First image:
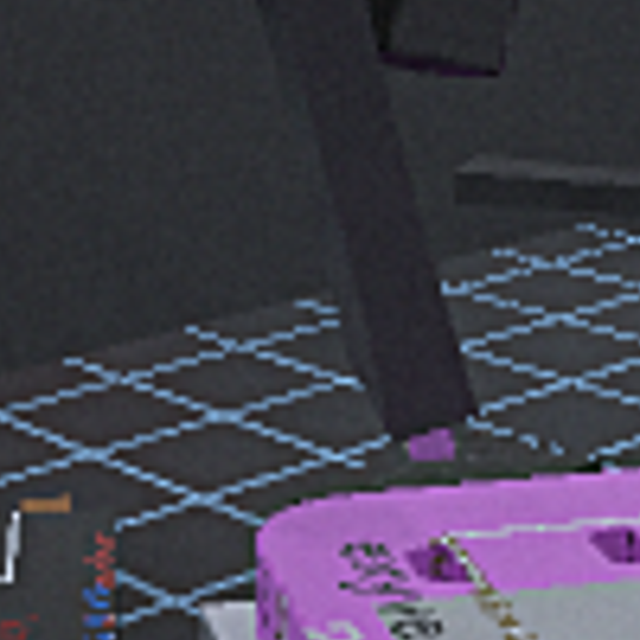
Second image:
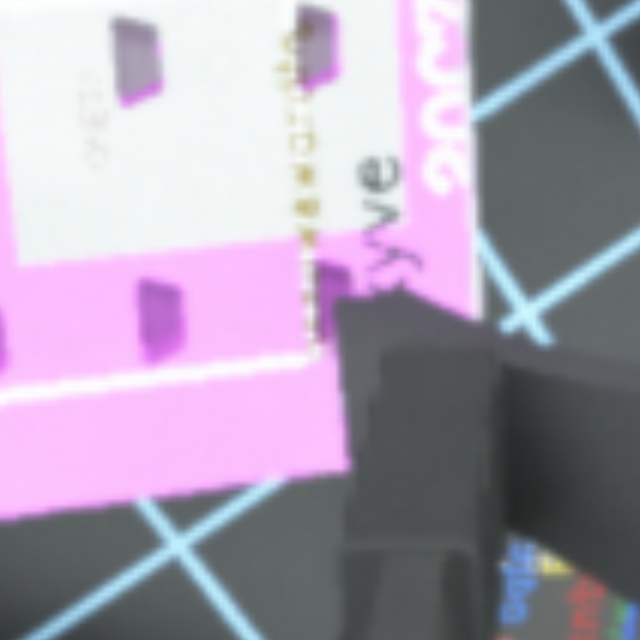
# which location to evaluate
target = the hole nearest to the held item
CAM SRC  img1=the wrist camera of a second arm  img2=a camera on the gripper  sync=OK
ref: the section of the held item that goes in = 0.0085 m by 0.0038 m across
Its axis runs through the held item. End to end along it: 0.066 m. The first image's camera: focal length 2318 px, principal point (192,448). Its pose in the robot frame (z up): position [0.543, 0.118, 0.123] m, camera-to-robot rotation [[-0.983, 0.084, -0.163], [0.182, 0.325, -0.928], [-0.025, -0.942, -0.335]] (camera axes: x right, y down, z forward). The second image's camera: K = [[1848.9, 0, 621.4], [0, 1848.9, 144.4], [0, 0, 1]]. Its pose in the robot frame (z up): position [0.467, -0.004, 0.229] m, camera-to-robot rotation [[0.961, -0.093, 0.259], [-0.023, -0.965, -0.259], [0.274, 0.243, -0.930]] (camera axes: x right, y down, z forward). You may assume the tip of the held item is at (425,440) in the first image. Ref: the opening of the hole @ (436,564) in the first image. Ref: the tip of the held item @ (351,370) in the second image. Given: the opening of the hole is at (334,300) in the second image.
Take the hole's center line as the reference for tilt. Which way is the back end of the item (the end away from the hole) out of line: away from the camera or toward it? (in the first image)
Toward it

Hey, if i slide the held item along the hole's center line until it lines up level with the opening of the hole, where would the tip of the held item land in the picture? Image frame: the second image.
(337,334)

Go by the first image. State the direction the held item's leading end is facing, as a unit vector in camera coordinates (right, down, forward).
[0.27, 0.81, 0.52]

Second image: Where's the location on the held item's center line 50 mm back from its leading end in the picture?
(607,465)

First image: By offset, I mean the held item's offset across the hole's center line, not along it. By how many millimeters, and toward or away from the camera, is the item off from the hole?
4 mm away from the camera.

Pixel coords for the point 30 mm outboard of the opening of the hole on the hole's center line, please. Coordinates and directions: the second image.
(377,406)

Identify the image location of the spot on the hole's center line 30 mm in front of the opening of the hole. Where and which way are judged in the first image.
(439,243)

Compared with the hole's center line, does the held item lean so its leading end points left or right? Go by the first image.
Right

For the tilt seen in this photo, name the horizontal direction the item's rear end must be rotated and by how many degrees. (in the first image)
Right, 13°

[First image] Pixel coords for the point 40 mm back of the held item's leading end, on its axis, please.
(320,43)

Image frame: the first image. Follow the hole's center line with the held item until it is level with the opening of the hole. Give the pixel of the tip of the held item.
(424,548)

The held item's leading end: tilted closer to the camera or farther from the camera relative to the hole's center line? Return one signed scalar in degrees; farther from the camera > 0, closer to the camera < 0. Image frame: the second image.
5
